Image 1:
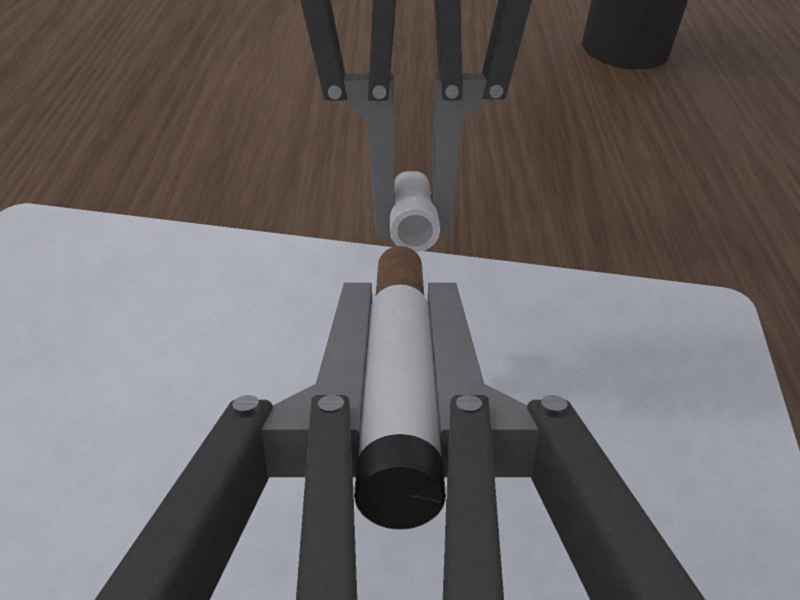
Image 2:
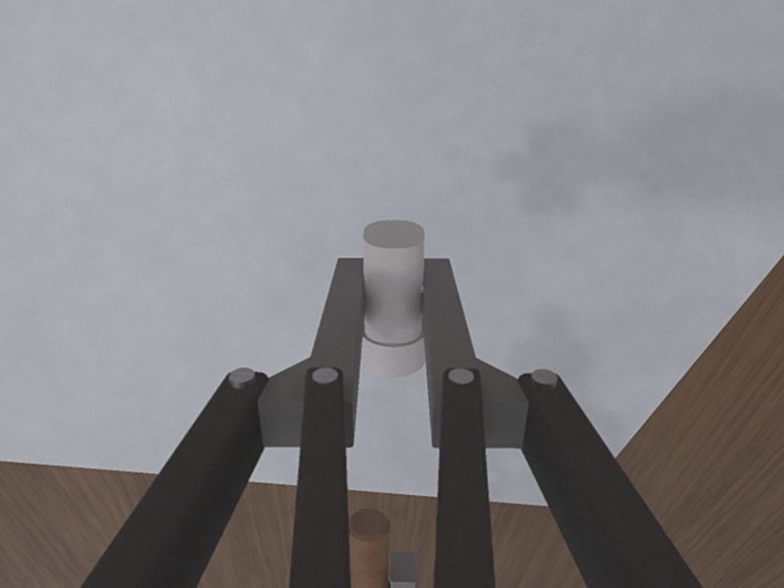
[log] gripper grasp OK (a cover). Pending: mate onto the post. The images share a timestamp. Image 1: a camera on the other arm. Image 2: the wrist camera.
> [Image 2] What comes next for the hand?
Tilt the cover's rear end 6° away from the viewer, pivoting on its leading end. Move the cover 5.5 mm to the left and 9.4 mm toward the viewer. Then push it straight on.
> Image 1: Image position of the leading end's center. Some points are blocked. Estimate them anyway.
(415, 230)
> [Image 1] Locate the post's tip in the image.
(399, 264)
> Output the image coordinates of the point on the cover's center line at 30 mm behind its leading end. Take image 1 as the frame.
(411, 195)
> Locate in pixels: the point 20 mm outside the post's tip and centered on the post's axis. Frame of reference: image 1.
(399, 238)
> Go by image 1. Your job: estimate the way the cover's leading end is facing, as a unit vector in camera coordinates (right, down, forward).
[0.02, 0.56, -0.83]
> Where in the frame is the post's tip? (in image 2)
(368, 521)
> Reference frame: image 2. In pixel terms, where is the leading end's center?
(392, 356)
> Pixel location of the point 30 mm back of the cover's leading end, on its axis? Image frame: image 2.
(393, 258)
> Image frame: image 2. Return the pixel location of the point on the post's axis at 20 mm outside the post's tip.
(369, 467)
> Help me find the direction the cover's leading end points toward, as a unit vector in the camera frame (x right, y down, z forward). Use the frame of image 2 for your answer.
[-0.01, 0.85, 0.53]
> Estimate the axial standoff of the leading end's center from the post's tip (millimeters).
49.8 mm
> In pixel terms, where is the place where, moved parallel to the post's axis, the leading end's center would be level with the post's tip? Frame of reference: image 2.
(387, 498)
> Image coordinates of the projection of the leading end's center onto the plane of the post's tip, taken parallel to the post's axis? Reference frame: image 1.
(418, 294)
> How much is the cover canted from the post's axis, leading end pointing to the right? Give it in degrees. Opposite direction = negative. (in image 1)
1
